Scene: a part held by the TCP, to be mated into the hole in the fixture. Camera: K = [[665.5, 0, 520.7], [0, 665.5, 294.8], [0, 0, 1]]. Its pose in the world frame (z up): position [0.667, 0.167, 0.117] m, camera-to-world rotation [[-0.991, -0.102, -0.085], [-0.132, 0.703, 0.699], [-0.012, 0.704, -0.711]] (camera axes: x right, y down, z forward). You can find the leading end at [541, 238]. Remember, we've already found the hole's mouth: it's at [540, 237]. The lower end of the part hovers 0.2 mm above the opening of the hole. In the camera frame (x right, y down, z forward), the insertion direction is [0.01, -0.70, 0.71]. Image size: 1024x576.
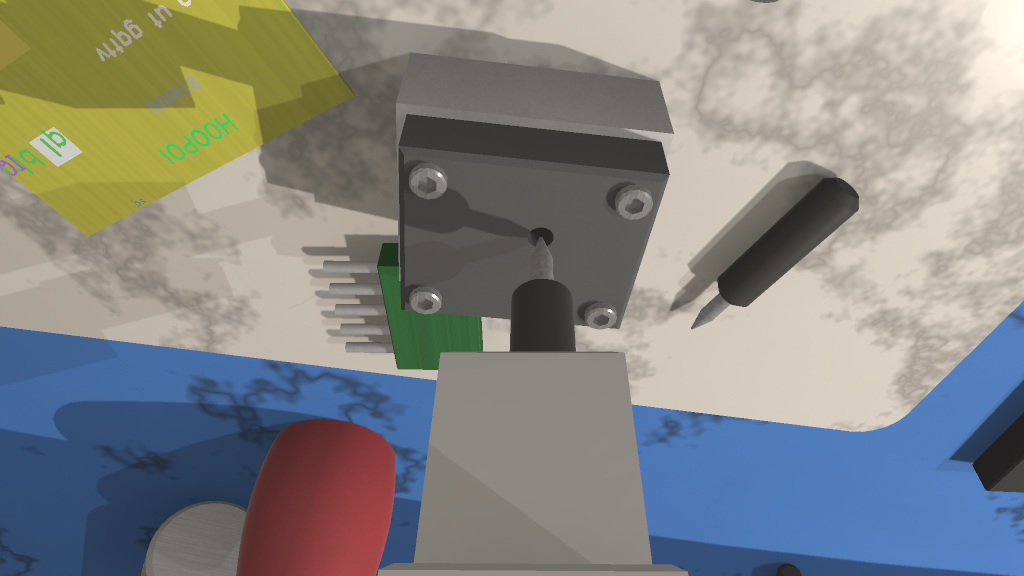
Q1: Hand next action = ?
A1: It's lined up and straight, so push it straight in.
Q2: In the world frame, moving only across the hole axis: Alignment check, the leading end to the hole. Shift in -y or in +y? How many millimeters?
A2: 0.0 mm
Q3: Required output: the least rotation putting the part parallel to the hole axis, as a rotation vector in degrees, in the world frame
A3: [0, 0, 0]
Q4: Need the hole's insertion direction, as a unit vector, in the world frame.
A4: [0.00, 0.00, -1.00]
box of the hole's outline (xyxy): [527, 227, 553, 247]
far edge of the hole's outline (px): [540, 247]
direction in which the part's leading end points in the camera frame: [0.01, -0.70, 0.71]
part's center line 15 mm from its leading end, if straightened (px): [541, 292]
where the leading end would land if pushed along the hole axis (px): [541, 237]
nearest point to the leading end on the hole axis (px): [540, 238]
